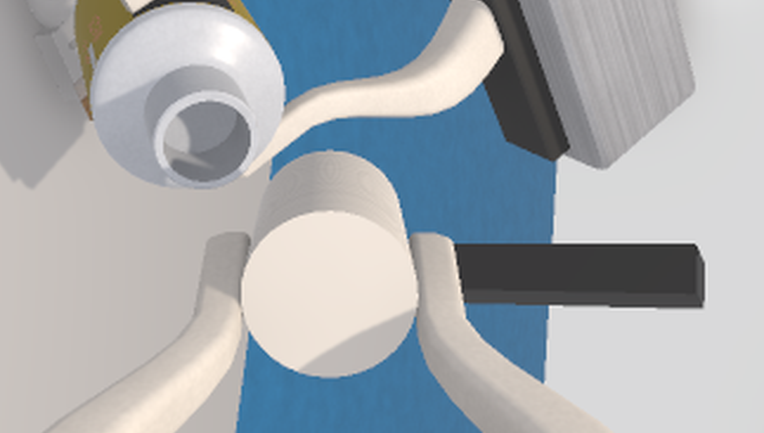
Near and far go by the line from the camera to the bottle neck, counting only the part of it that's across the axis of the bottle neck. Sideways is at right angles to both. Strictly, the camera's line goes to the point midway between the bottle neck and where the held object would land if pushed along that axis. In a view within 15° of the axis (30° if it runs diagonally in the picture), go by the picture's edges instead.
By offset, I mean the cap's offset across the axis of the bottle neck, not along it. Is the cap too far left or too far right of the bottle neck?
right
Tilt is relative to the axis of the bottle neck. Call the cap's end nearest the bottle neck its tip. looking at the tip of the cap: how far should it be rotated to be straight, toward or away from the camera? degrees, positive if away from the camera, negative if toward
-19°
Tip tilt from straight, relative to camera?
19° away from the camera.
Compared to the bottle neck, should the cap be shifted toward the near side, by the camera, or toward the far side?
Toward the near side, 10.1 mm.
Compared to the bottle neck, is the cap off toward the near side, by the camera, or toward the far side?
Toward the far side, 10.1 mm.
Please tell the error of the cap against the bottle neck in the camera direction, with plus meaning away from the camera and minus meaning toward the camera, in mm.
+10.1 mm
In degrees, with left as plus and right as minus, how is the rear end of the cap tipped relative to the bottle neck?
+9°
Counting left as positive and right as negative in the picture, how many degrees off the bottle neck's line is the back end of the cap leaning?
9°
